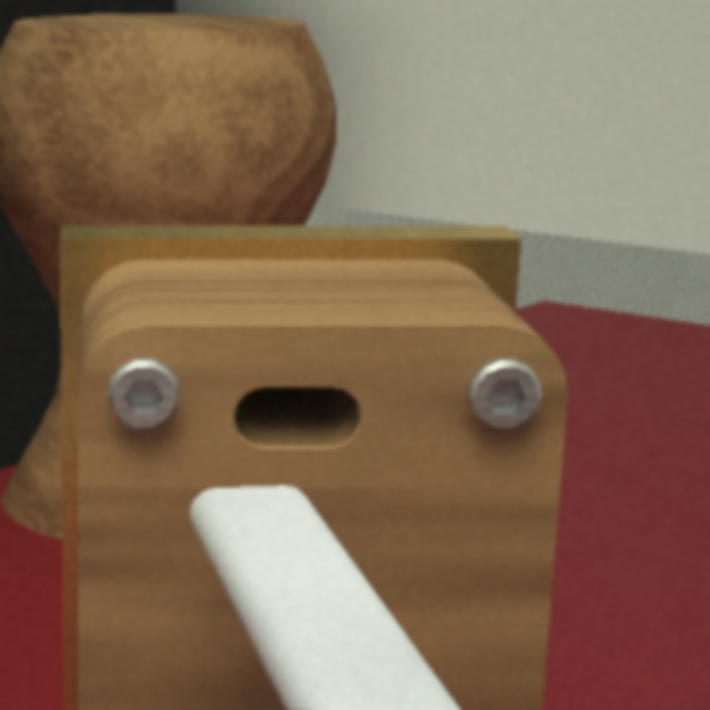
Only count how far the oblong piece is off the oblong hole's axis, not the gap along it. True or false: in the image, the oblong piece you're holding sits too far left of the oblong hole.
True
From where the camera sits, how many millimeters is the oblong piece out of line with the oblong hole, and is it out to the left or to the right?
6.0 mm, to the left
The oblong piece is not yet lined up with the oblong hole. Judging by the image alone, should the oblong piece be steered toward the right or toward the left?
Toward the right
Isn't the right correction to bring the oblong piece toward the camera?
Yes
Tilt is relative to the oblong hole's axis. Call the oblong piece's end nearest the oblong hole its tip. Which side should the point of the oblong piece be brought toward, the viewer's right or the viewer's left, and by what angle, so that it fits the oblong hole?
The viewer's right, 6°
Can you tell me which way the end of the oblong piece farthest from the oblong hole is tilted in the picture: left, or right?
Right
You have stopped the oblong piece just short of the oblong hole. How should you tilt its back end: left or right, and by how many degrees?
Left, 6°
